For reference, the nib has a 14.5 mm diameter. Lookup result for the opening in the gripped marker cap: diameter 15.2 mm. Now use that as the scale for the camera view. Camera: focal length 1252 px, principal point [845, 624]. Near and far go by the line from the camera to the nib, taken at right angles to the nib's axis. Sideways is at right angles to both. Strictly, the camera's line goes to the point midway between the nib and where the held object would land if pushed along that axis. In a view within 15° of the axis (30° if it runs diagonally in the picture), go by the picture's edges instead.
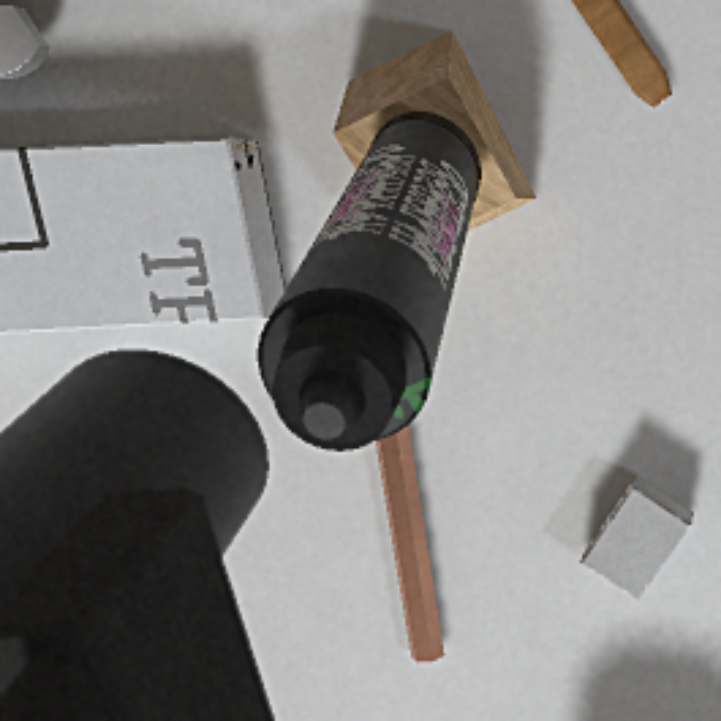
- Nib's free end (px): [324, 421]
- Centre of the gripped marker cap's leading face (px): [162, 445]
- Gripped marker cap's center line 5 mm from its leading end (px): [141, 469]
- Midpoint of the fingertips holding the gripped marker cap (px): [17, 622]
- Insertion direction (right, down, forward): [-0.18, -0.53, 0.83]
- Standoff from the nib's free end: 25.7 mm
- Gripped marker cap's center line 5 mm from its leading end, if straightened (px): [146, 469]
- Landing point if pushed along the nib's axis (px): [226, 345]
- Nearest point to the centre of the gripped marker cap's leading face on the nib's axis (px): [280, 529]
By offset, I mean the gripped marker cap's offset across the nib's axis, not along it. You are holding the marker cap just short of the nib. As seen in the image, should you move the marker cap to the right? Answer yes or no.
Yes
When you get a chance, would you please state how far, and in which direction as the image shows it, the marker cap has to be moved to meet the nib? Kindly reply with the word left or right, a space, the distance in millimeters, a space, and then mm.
right 11.9 mm
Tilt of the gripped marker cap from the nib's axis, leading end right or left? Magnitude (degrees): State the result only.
Right, 4°
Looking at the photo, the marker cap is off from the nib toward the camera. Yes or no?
Yes
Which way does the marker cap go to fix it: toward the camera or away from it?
Away from the camera, 3.0 mm.
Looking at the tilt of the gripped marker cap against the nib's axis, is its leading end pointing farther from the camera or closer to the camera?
Closer
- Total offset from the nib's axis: 12.3 mm
